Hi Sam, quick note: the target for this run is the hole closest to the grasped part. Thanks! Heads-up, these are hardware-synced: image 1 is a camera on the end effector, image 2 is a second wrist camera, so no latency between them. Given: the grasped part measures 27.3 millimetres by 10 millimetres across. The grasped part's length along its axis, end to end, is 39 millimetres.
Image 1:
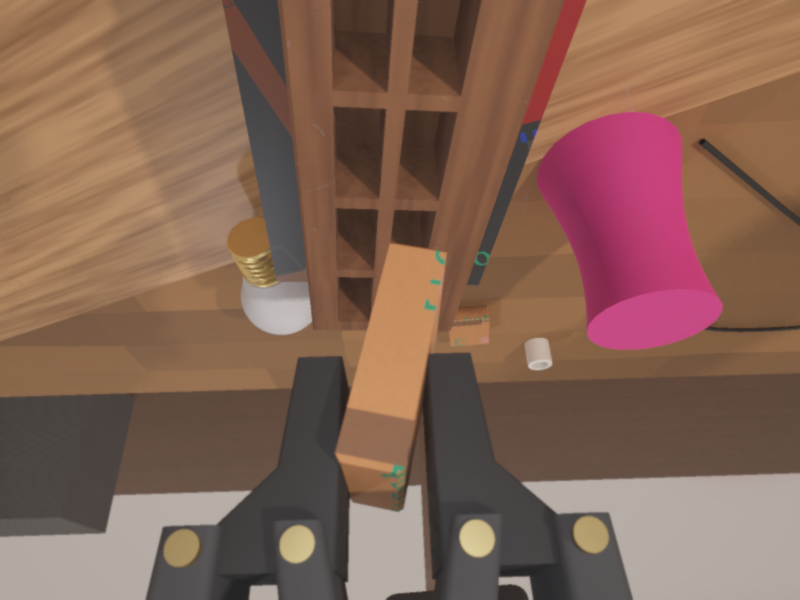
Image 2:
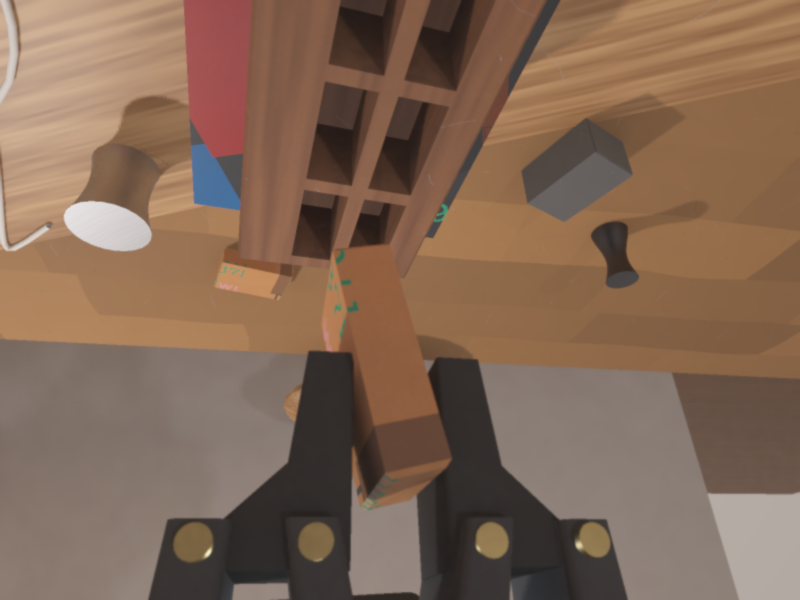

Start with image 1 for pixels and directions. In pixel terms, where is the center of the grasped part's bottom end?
(416, 287)

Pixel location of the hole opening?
(423, 159)

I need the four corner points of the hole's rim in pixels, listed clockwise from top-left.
(405, 109), (457, 112), (438, 200), (395, 199)

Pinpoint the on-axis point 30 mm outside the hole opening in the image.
(431, 268)

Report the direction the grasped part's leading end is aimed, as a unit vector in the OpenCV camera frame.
[0.20, -0.83, 0.52]

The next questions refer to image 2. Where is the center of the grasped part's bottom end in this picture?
(351, 284)

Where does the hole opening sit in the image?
(339, 139)

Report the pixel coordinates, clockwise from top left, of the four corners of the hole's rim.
(324, 81), (379, 92), (351, 186), (306, 178)

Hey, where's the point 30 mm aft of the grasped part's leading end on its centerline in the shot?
(388, 436)

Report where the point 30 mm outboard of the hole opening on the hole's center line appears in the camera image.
(336, 250)

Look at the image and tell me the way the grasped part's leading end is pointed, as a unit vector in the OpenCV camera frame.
[-0.25, -0.86, 0.44]

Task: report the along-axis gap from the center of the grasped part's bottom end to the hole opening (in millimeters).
36 mm

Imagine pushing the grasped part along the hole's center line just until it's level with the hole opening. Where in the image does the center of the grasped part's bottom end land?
(353, 148)

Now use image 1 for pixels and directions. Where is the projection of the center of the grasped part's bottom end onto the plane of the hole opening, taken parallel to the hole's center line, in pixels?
(409, 152)

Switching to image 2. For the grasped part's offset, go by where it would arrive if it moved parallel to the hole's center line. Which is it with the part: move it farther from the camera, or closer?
Move it closer to the camera, 3 mm.

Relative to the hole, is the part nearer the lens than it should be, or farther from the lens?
Farther

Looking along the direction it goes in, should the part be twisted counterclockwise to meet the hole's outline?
No.

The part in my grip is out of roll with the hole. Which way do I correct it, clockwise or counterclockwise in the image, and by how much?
Clockwise, by 5°.

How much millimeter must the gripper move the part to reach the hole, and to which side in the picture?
3 mm to the left

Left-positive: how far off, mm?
-3 mm

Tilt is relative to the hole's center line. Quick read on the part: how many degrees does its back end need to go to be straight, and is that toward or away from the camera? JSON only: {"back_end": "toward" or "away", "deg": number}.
{"back_end": "toward", "deg": 2}

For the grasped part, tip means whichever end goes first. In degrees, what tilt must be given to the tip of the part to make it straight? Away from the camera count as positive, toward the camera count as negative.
+2°

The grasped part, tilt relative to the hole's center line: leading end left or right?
left

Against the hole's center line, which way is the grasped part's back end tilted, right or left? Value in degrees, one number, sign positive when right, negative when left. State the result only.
13

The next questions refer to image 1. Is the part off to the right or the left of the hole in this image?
The left

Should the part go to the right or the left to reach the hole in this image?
The right

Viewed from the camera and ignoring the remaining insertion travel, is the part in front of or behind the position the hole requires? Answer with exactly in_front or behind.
in_front

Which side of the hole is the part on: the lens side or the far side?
the lens side

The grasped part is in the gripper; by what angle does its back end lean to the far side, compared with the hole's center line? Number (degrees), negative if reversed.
-2

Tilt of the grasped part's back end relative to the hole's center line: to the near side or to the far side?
near side
